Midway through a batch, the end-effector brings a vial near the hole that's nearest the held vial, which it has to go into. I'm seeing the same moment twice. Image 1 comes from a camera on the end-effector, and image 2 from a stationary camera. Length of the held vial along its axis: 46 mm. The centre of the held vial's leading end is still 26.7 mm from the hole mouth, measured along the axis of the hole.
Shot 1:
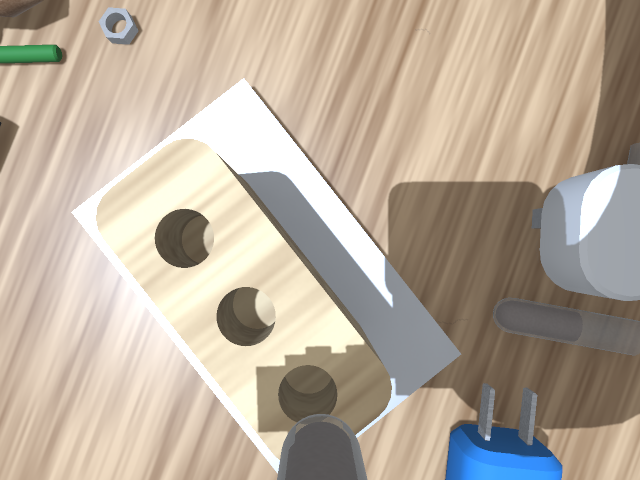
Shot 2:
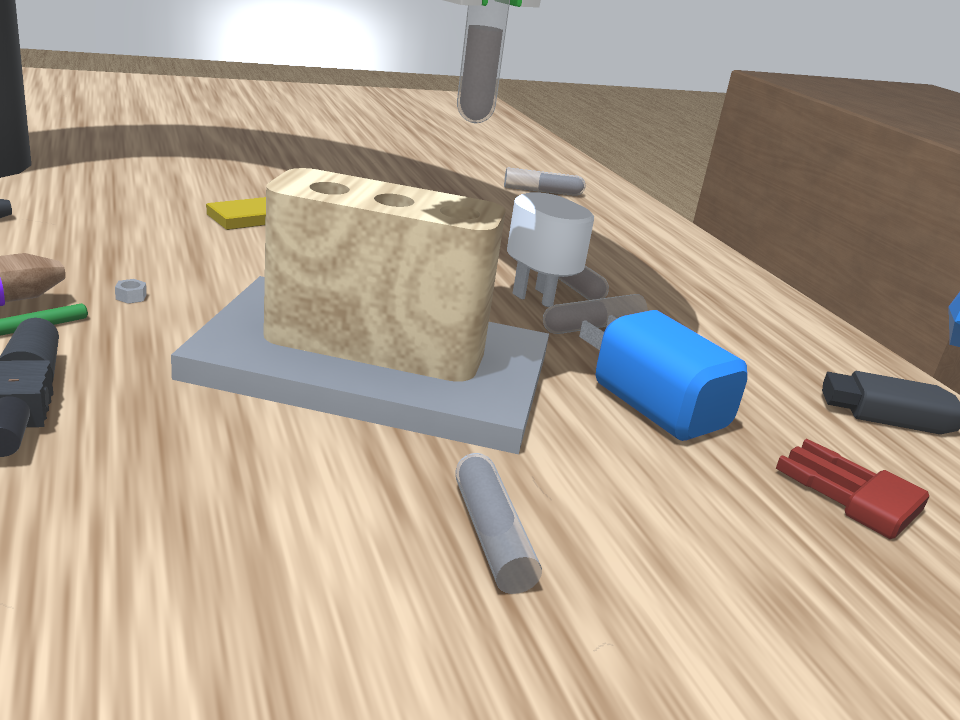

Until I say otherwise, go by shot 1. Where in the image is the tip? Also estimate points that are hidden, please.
x=320, y=440
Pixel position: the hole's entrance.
x=307, y=394
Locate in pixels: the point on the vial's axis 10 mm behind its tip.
x=321, y=471
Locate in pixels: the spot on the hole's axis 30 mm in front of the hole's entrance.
x=305, y=459
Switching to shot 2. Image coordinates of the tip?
x=473, y=122
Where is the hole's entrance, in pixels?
x=460, y=212
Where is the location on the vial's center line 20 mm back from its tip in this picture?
x=482, y=50
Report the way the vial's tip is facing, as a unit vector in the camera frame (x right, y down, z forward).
[-0.12, 0.88, 0.46]
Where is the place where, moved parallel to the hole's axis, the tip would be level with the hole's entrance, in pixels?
x=462, y=210
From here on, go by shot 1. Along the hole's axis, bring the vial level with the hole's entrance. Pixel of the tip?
x=318, y=388
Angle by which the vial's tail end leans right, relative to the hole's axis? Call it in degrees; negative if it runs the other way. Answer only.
0
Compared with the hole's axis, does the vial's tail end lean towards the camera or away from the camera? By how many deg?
0 deg
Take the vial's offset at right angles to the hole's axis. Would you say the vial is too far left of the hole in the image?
No
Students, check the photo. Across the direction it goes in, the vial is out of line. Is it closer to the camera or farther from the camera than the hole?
Closer
